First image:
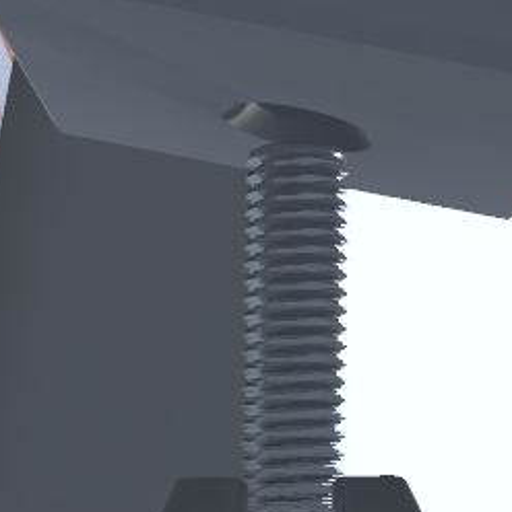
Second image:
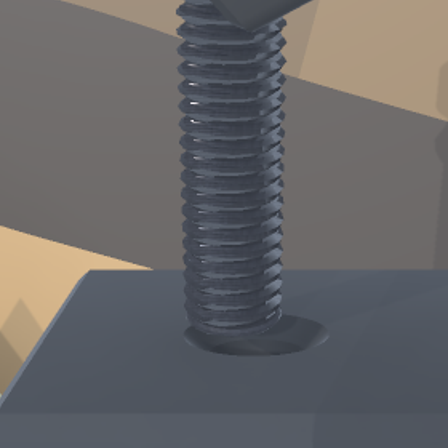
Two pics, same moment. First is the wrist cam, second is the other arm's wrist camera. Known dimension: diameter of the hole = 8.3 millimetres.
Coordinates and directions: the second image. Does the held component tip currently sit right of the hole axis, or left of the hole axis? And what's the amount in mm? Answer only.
left, 1.9 mm
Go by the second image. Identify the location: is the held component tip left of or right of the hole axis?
left
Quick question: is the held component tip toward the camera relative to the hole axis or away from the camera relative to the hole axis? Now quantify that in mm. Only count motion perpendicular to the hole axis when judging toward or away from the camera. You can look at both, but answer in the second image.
toward, 0.2 mm
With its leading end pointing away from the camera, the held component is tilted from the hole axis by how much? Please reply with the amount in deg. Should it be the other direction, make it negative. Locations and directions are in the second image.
10.5
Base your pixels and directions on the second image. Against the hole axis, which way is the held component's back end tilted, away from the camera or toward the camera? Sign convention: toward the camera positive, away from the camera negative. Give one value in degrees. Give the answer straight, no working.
10.5
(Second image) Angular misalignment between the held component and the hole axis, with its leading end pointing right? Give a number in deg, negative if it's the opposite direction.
-0.9
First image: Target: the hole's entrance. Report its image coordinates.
[297, 128]
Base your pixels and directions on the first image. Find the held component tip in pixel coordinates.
[297, 154]
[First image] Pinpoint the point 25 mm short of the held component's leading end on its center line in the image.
[291, 479]
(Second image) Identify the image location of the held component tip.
[233, 316]
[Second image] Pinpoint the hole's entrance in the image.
[256, 333]
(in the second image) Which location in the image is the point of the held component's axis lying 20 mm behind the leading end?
[231, 70]
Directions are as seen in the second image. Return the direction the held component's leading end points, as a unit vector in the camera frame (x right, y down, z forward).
[-0.02, 0.85, 0.52]
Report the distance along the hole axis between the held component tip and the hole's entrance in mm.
1.5 mm
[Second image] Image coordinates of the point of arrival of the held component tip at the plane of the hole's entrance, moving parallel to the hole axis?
[233, 334]
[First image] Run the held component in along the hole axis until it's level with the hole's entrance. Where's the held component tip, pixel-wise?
[301, 135]
